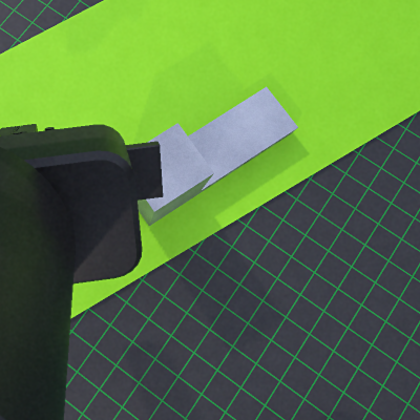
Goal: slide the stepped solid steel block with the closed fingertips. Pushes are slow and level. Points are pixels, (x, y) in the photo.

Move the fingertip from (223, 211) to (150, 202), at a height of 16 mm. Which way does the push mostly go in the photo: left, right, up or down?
left

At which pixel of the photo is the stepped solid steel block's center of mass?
(184, 166)

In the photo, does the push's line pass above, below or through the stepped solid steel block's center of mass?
Below it

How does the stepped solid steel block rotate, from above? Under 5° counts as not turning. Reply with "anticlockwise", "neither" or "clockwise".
clockwise
